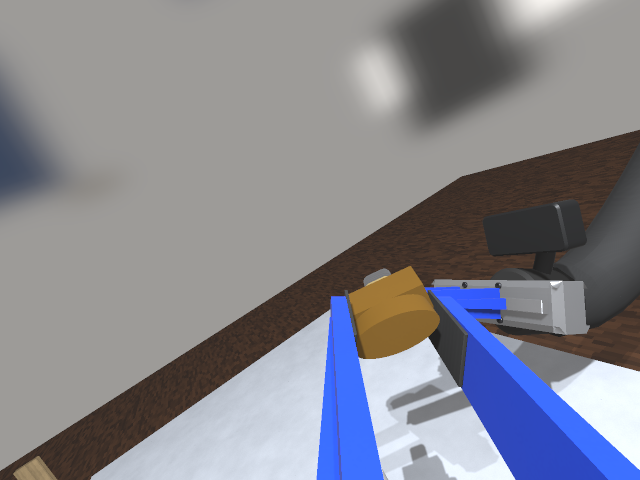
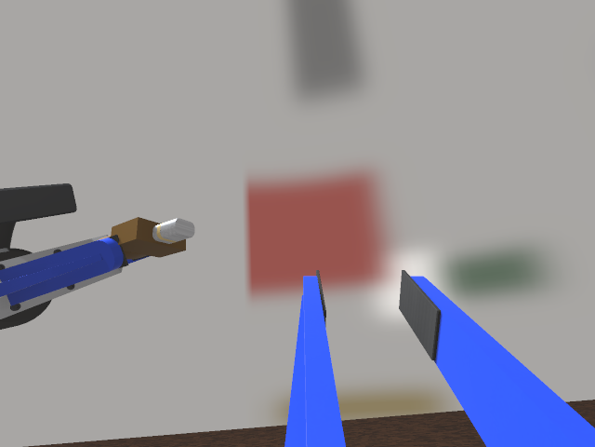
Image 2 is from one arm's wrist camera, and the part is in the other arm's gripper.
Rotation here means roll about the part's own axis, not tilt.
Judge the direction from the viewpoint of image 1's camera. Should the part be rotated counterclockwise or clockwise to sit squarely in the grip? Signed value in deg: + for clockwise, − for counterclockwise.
+27.4
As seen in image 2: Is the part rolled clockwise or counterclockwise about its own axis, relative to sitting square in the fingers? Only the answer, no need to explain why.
Clockwise
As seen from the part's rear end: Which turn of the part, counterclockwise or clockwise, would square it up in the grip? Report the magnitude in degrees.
Clockwise, 27.4°
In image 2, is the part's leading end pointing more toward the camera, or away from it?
Toward
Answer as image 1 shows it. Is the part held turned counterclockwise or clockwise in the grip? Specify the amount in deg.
Counterclockwise, 27.4°
